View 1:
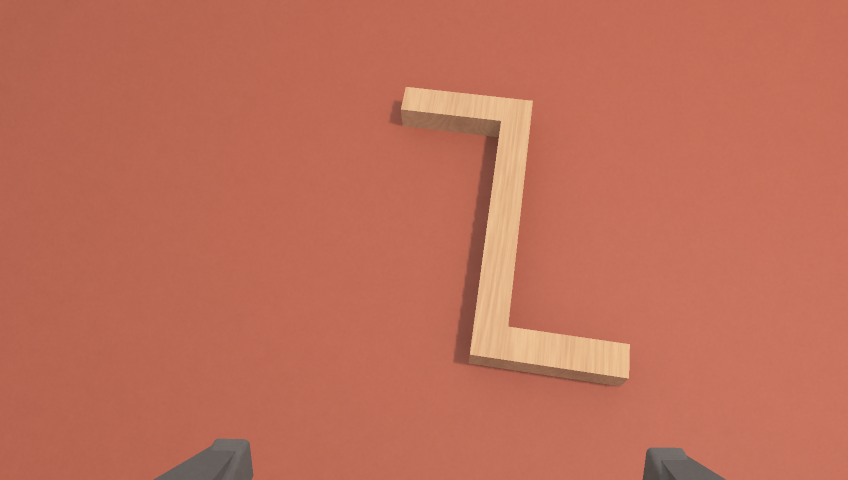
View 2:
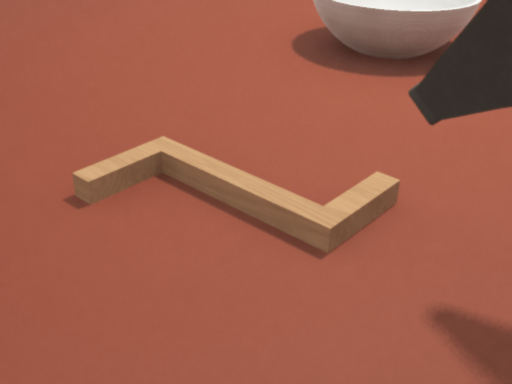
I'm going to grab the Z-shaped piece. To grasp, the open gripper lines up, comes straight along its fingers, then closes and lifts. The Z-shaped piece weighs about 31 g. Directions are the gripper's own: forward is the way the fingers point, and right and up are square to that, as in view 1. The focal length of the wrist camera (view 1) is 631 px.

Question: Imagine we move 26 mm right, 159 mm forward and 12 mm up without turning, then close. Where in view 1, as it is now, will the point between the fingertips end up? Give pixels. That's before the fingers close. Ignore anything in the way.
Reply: (502, 223)

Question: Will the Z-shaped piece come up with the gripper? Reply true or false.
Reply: true
